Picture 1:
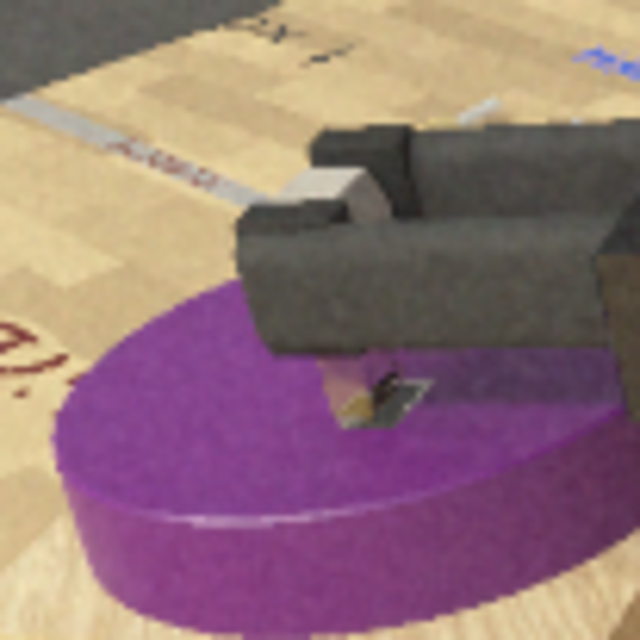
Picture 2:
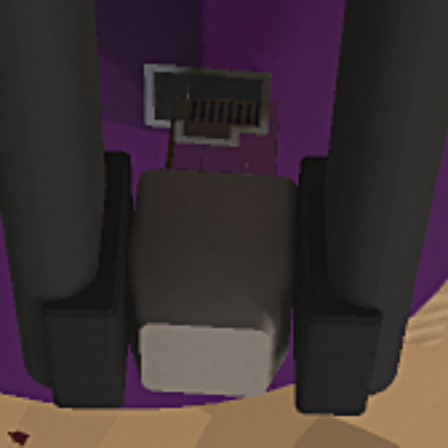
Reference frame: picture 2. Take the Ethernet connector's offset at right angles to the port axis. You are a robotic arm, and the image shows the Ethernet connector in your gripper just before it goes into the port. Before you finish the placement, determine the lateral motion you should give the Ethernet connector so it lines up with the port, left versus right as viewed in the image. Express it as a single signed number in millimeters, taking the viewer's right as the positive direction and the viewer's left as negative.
-2.4 mm

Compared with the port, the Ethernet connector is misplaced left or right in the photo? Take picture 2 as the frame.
Right

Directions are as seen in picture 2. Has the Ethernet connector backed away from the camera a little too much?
Yes

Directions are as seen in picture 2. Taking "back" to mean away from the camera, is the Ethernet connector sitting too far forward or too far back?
too far back

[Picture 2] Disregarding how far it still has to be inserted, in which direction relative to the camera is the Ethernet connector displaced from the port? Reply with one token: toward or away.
away
